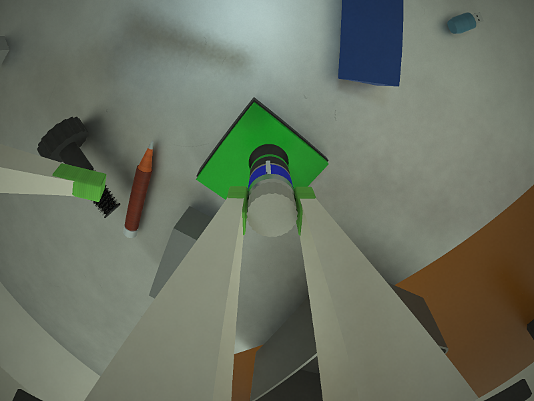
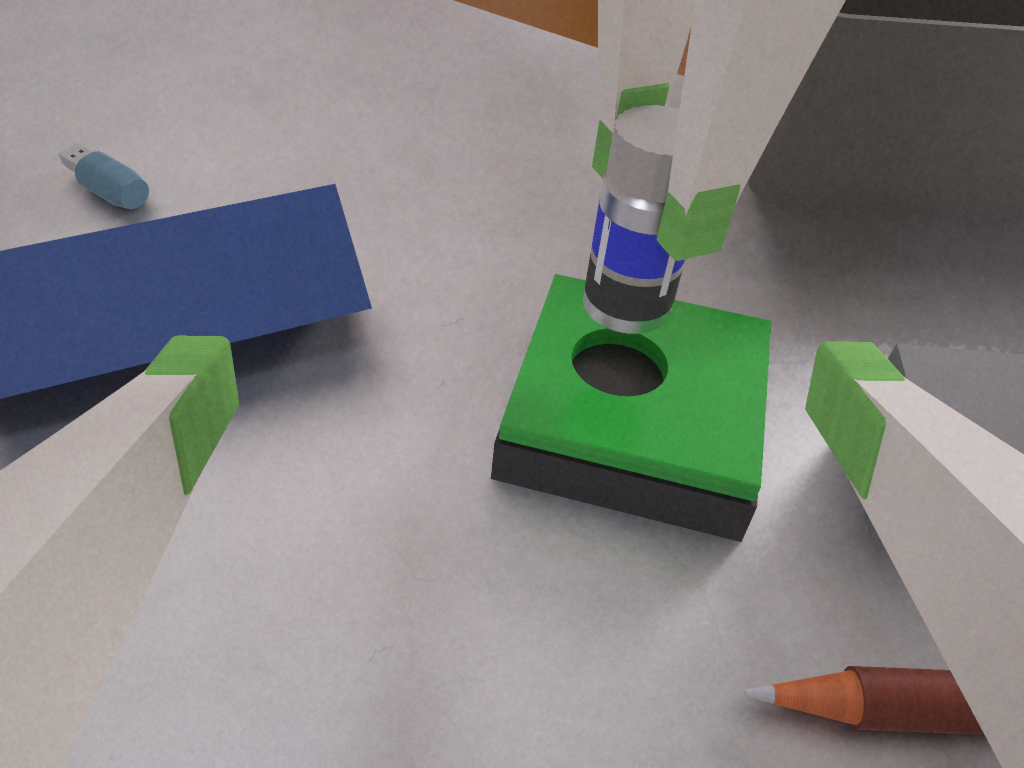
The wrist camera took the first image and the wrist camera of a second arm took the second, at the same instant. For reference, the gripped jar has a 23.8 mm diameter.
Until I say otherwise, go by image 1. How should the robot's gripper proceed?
Move the gripped jar 0.002 m further from the camera. Then guide it straight in.
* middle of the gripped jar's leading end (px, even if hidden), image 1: (269, 171)
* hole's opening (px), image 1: (268, 163)
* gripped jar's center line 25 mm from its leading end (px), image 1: (270, 188)
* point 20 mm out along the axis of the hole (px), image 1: (269, 174)
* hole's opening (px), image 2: (619, 361)
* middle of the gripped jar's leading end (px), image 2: (625, 309)
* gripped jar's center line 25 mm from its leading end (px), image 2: (642, 233)
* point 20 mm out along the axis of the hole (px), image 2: (631, 308)
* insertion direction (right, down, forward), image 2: [-0.07, 0.70, 0.71]
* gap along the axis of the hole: 0.020 m
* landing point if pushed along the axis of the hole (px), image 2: (614, 362)
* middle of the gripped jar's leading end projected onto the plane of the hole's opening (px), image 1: (268, 160)
